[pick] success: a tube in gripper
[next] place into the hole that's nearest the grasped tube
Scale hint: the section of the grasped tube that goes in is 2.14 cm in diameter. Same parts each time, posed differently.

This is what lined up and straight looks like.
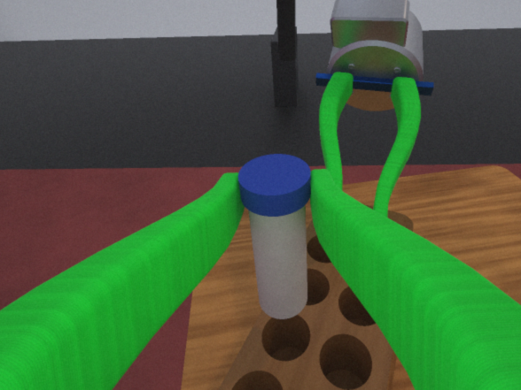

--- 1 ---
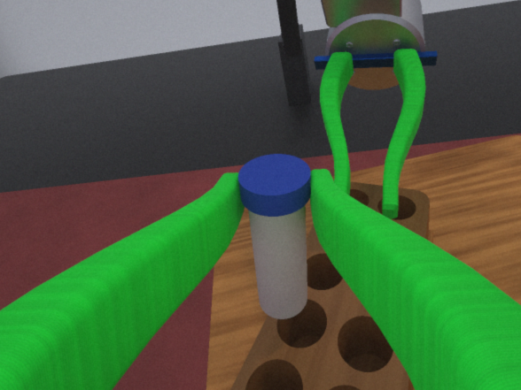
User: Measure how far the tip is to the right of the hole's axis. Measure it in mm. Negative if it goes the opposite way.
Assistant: -5.4

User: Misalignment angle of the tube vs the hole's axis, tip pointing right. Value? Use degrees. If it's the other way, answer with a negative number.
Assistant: -7
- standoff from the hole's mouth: 16.3 mm

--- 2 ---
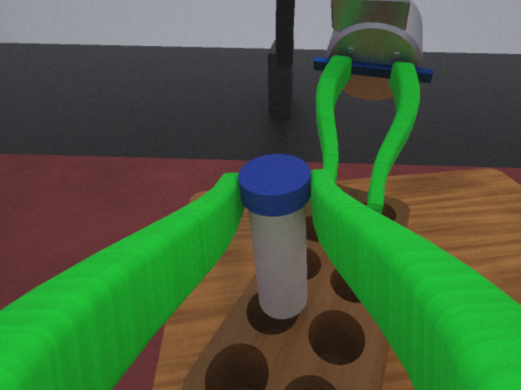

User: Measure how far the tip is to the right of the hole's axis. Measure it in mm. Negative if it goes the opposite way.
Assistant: 4.6

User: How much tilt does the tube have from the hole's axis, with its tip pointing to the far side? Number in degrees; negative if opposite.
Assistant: 3

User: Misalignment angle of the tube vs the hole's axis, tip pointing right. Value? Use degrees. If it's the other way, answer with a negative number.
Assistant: 3
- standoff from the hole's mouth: 4.8 mm

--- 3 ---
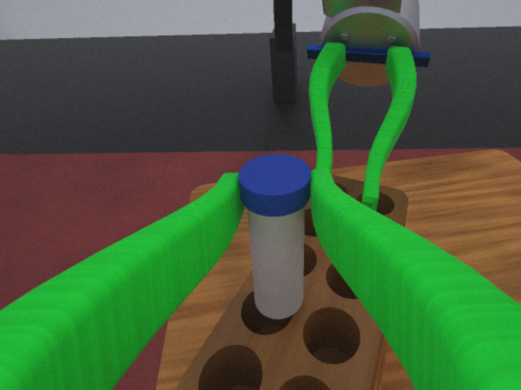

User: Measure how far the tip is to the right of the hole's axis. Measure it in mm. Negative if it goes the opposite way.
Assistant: 5.4

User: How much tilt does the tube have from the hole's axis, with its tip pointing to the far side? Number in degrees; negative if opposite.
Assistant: 0

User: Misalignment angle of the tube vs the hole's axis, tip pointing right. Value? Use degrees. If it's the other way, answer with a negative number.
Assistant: -2
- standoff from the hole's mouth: 3.2 mm
